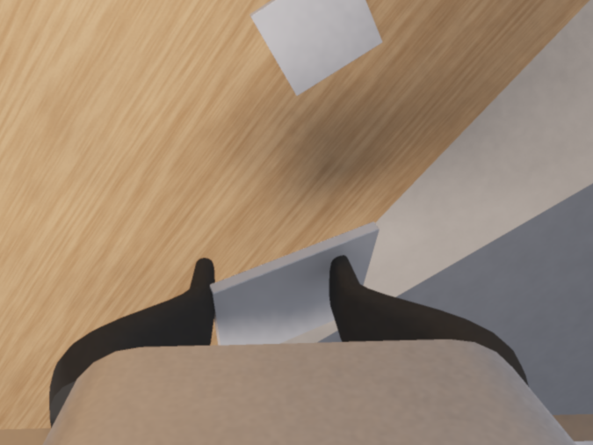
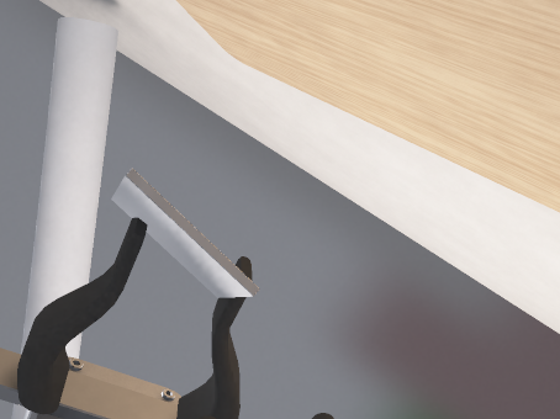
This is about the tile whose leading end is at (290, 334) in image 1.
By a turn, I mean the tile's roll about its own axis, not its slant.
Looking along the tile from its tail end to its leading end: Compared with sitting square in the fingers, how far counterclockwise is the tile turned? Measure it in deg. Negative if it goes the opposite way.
23

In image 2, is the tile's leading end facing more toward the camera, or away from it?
Toward

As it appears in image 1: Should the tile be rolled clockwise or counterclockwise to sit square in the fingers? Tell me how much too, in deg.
23 degrees clockwise

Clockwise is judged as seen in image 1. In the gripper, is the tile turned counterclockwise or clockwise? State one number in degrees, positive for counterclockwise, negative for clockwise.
23

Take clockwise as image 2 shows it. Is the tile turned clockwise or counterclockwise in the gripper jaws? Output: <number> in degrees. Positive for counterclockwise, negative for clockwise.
-23
